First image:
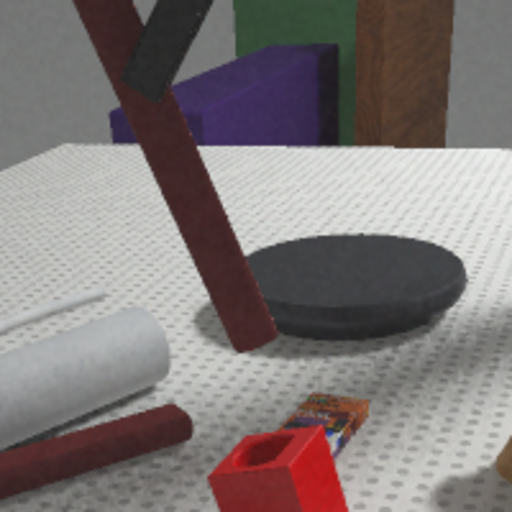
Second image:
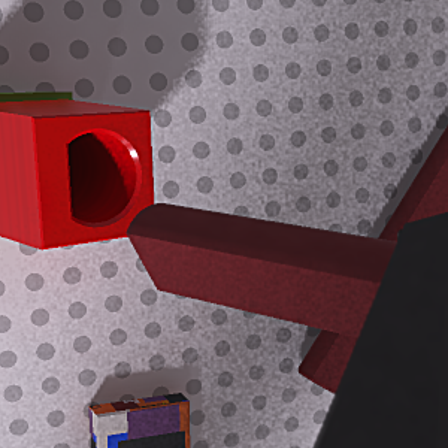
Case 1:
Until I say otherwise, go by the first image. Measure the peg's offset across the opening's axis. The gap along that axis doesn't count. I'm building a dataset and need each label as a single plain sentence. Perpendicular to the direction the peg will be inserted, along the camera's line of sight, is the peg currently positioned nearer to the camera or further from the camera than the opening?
It is positioned further from the camera.

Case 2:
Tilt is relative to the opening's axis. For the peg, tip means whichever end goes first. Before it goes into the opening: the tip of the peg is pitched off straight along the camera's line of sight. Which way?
Toward the lens

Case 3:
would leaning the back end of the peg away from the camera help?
no

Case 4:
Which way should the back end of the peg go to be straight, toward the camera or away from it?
Toward the camera, by 3°.

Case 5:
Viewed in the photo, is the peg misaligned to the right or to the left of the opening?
Right

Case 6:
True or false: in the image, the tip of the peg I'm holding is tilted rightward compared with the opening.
True
